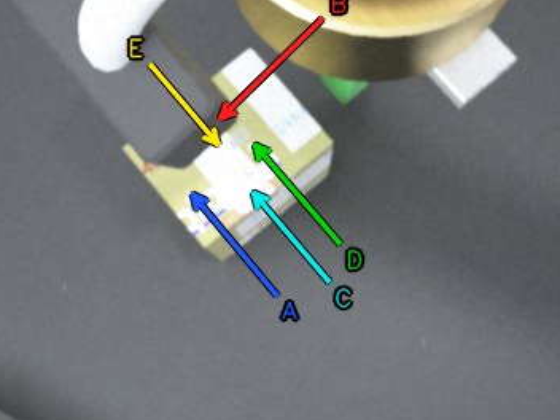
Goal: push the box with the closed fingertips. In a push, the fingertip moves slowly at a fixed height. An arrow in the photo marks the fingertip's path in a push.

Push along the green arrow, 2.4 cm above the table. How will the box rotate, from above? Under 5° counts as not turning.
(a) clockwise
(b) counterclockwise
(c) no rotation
b
